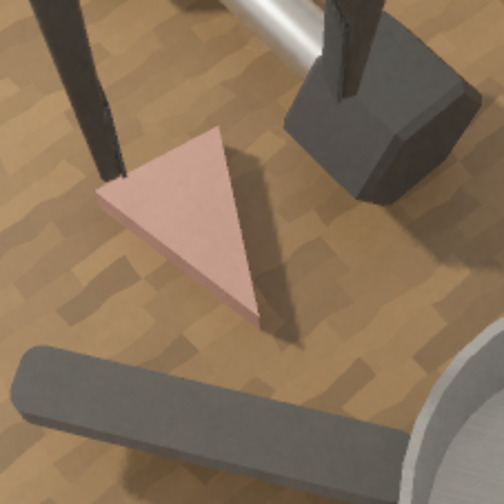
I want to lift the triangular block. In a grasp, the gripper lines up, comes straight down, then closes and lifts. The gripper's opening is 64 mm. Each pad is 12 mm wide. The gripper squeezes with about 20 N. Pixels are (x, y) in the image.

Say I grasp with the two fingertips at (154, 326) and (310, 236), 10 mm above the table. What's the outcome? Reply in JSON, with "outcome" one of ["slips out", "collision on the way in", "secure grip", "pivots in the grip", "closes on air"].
{"outcome": "secure grip"}
